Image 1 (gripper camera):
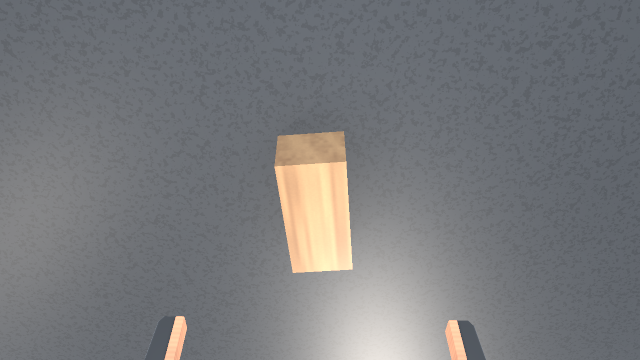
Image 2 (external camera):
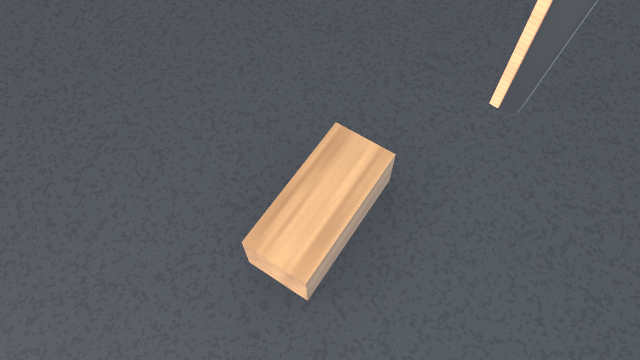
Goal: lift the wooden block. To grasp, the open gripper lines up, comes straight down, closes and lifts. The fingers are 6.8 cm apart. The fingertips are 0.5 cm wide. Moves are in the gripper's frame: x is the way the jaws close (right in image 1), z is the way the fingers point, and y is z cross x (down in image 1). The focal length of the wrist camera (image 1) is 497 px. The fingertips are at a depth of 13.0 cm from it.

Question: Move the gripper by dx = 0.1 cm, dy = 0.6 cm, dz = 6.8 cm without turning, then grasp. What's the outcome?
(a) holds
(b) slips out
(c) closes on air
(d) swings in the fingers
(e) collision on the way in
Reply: a

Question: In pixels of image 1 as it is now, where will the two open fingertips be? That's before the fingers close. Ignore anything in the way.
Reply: (227, 176) and (408, 179)

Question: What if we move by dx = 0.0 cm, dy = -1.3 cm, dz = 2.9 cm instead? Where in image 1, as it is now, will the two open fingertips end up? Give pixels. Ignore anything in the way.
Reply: (200, 208) and (434, 212)

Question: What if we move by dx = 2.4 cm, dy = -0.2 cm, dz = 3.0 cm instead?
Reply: (284, 233) and (504, 237)

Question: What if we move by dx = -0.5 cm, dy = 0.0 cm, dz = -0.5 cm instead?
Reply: (161, 337) and (430, 340)

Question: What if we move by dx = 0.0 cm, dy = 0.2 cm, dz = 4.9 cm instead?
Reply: (216, 202) and (416, 206)

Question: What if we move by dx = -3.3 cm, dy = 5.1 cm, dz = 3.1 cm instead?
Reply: (133, 332) and (316, 335)
